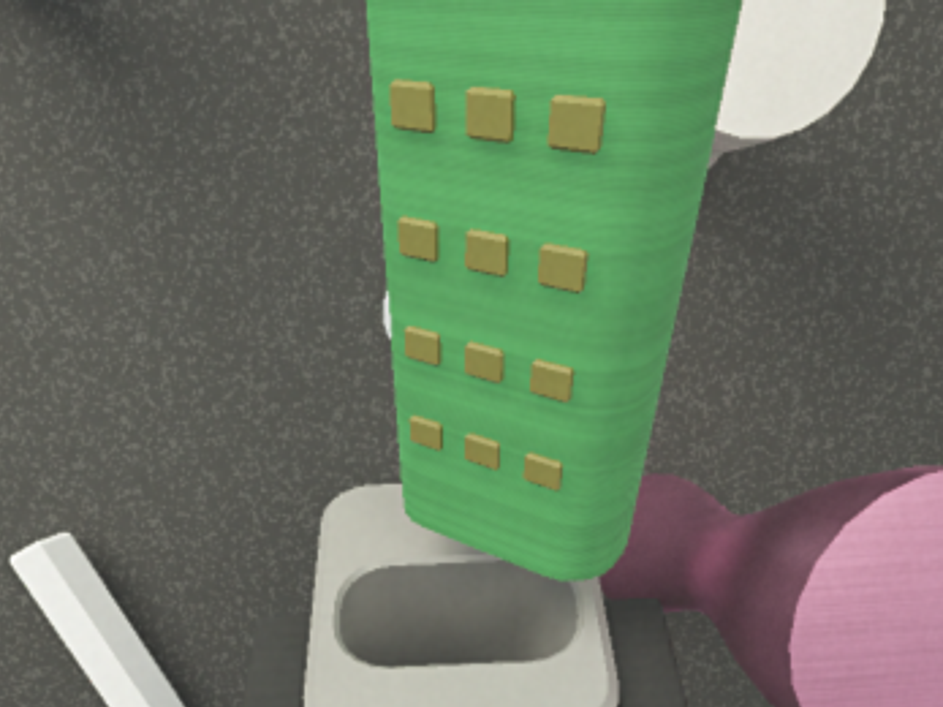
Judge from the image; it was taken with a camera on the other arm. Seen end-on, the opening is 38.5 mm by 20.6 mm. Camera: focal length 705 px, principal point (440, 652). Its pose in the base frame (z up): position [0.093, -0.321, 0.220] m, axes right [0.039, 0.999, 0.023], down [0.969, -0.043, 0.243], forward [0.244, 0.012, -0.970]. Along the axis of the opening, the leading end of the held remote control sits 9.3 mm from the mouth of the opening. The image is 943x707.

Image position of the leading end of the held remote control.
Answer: (511, 520)
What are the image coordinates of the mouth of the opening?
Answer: (457, 607)
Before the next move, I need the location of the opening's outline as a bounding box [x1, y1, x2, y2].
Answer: [339, 556, 578, 663]
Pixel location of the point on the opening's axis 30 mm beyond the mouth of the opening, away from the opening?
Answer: (451, 463)
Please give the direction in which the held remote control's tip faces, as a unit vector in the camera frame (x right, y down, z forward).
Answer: [0.02, 0.68, 0.73]
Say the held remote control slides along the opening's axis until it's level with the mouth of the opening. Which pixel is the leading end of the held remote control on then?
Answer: (509, 559)
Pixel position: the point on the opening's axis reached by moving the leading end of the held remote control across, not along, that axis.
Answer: (456, 570)
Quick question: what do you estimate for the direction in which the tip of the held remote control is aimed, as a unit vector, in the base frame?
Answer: [0.84, 0.00, -0.54]
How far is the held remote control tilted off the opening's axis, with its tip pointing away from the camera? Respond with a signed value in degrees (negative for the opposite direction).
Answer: -9
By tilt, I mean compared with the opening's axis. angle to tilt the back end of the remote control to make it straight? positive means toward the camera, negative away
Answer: +9°
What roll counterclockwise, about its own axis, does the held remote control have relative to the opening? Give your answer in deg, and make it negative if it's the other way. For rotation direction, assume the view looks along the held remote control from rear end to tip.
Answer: -35
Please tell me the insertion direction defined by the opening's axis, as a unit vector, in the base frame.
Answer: [0.74, 0.03, -0.67]
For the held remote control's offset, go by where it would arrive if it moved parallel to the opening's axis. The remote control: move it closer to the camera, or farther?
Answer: Closer
